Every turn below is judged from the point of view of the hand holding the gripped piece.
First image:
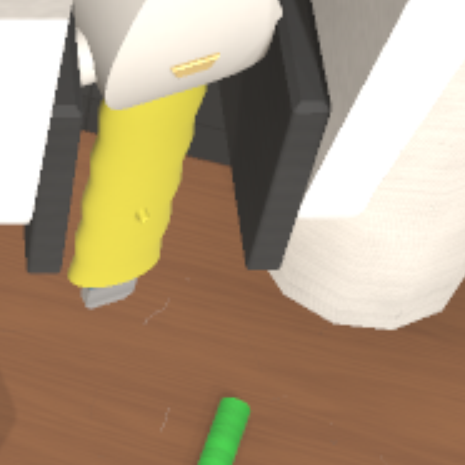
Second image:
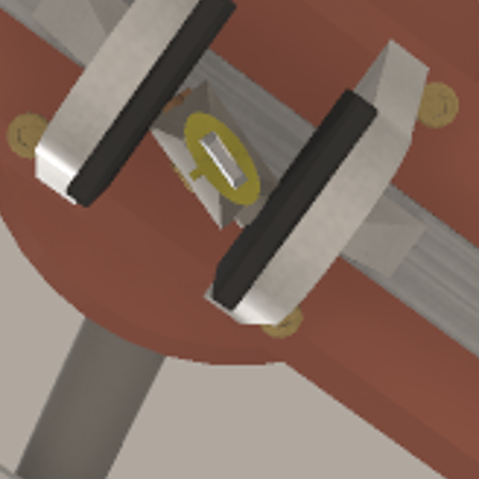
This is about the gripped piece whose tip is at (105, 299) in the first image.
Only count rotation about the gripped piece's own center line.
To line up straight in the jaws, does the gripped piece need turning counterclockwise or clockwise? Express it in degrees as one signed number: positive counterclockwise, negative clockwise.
-18
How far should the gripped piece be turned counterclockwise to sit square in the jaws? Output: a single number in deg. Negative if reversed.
-18
